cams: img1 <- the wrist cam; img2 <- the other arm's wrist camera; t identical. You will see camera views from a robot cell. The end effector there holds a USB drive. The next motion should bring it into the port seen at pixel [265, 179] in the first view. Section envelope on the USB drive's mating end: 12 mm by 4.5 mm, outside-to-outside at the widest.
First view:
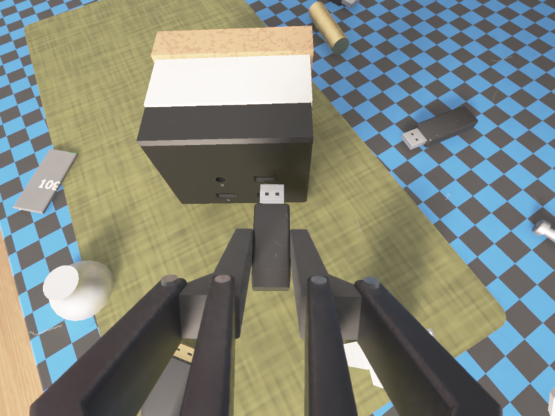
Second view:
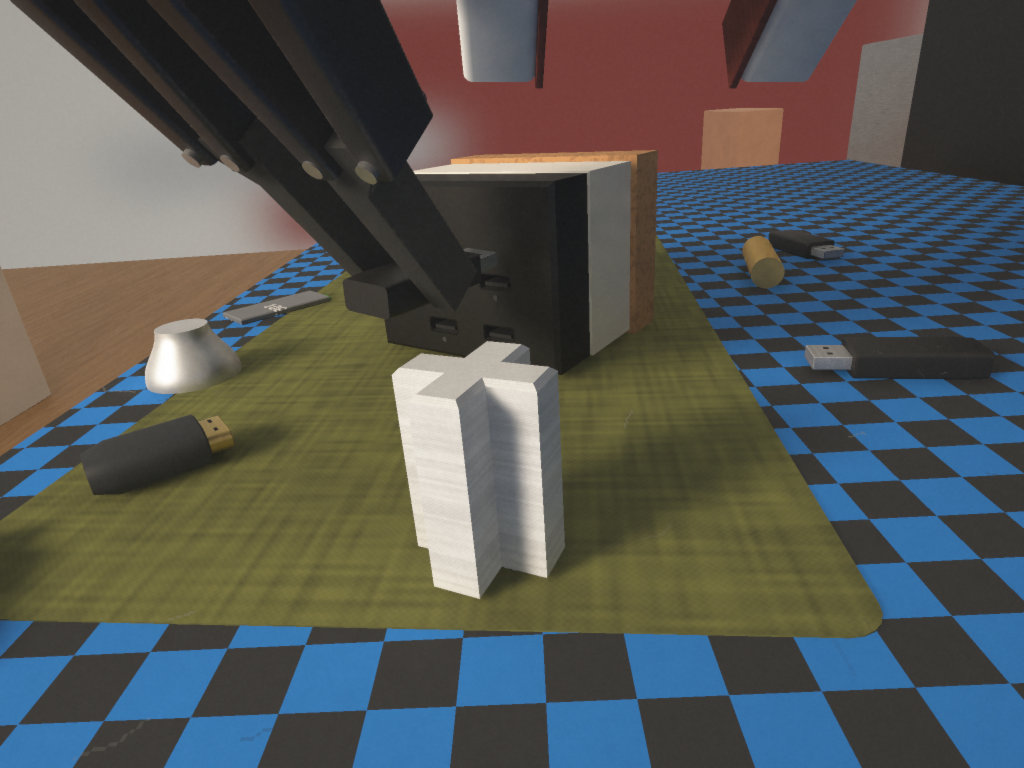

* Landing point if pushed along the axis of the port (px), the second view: [502, 249]
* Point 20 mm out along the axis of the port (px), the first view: [264, 211]
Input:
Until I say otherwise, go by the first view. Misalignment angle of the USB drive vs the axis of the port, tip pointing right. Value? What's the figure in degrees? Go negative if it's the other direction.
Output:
0
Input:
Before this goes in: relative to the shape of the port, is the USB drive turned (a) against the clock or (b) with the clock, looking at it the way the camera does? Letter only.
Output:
b
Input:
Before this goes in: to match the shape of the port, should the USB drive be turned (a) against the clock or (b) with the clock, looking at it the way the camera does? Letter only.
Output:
a
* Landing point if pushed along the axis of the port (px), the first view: [272, 167]
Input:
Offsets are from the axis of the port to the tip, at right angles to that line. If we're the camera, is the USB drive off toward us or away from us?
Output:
toward us
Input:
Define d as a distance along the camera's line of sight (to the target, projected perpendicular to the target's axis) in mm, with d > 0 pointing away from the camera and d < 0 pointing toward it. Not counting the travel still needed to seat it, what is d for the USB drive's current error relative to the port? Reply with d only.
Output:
-12
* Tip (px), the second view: [482, 256]
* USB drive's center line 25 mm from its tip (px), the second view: [432, 274]
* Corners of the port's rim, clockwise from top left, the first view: [253, 176], [276, 176], [277, 181], [255, 181]
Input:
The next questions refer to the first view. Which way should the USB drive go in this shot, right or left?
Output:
It should go left.
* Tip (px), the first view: [272, 186]
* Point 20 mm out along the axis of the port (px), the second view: [459, 297]
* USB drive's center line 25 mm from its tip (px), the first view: [271, 231]
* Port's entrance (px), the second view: [494, 282]
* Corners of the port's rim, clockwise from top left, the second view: [479, 273], [509, 276], [510, 291], [480, 288]
